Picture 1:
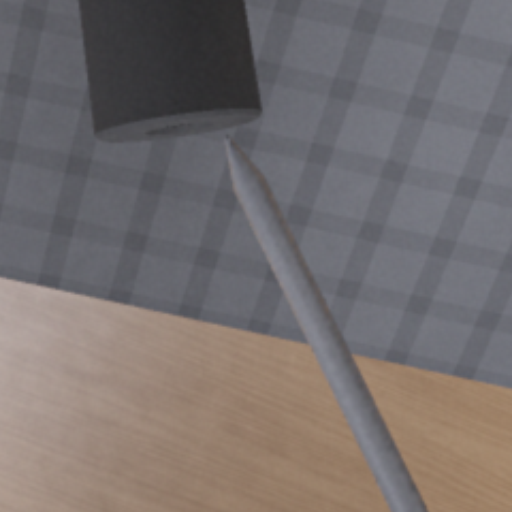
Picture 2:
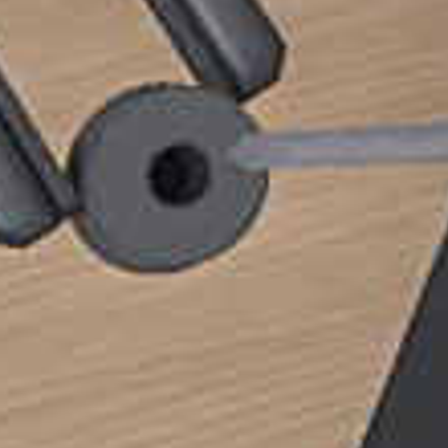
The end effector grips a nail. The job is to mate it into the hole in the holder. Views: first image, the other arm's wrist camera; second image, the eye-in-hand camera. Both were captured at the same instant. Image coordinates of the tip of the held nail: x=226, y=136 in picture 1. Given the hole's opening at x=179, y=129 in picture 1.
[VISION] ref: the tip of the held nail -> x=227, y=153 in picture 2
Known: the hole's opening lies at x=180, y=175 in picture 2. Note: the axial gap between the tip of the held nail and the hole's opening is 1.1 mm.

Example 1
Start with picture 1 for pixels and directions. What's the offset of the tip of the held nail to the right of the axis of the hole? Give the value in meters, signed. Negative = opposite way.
0.0039
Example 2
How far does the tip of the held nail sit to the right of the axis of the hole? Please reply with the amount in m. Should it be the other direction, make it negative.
0.0039
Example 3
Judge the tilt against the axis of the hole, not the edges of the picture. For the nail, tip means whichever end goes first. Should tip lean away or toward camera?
away
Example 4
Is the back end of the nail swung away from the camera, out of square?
Yes
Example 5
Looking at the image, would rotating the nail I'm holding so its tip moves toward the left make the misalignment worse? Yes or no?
Yes
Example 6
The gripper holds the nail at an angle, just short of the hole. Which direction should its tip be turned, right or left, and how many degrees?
Right, 18 degrees
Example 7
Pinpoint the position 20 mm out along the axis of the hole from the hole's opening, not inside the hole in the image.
x=213, y=376
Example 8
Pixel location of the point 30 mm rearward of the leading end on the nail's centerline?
x=383, y=457
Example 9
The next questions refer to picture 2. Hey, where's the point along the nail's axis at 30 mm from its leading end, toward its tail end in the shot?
x=419, y=143
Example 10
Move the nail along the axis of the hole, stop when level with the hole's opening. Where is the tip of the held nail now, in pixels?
x=226, y=153
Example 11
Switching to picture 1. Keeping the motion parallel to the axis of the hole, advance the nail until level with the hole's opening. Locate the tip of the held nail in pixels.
x=224, y=123
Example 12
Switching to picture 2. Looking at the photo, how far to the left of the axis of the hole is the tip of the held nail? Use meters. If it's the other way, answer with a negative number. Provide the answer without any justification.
-0.0036
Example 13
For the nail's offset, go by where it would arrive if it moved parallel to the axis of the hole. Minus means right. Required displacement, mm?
3.6 mm
